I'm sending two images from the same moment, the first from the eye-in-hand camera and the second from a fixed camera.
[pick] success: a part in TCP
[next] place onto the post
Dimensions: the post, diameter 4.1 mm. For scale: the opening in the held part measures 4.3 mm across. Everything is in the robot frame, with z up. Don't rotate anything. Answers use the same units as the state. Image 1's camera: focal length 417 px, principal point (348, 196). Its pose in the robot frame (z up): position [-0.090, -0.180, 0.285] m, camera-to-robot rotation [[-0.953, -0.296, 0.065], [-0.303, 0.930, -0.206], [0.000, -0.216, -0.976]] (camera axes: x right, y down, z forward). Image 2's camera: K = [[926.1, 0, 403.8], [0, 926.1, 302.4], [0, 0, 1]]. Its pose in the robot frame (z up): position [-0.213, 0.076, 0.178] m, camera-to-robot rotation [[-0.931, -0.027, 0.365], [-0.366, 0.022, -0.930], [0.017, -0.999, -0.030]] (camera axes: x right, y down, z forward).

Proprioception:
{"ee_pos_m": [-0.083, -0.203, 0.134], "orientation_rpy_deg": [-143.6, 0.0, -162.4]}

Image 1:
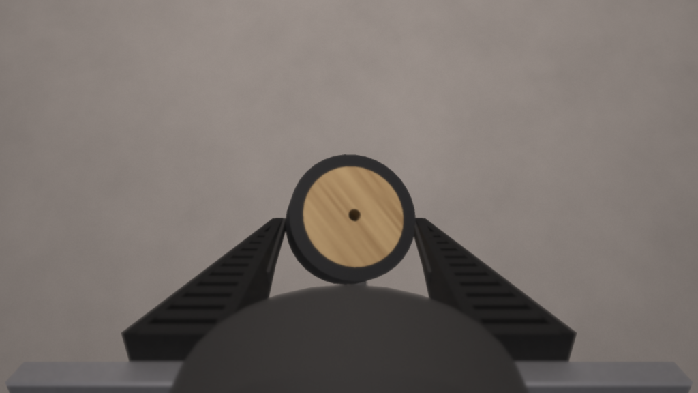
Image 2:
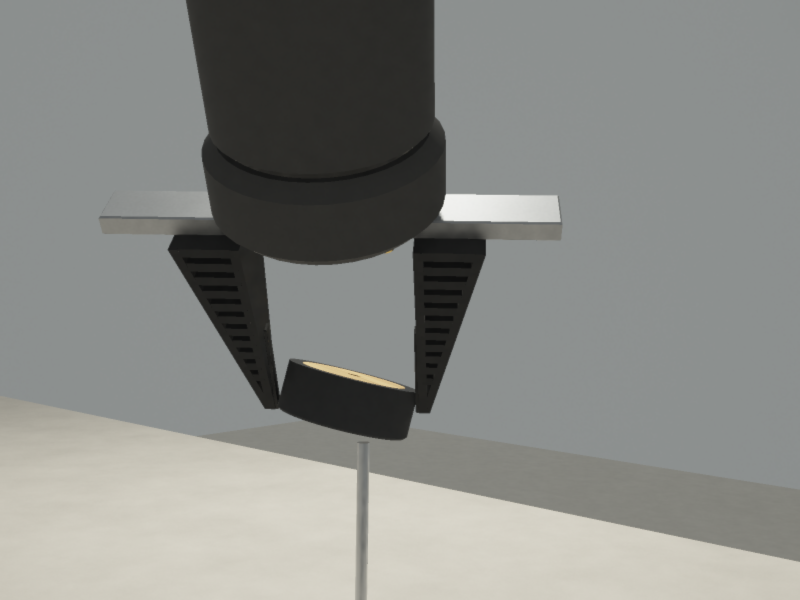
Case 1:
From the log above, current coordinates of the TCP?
[-0.083, -0.203, 0.134]
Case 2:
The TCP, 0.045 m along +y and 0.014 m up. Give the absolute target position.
[-0.083, -0.158, 0.148]
